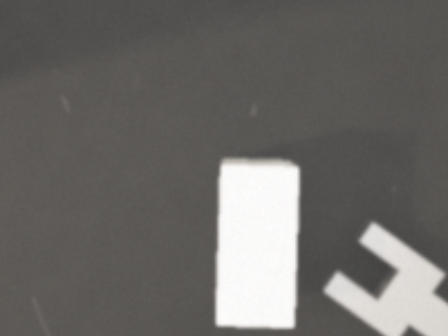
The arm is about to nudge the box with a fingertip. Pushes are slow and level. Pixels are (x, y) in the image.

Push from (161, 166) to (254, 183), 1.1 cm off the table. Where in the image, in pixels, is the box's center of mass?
(255, 236)

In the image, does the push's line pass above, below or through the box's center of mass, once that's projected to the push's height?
Above it

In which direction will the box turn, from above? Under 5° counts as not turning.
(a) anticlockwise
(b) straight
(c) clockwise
c
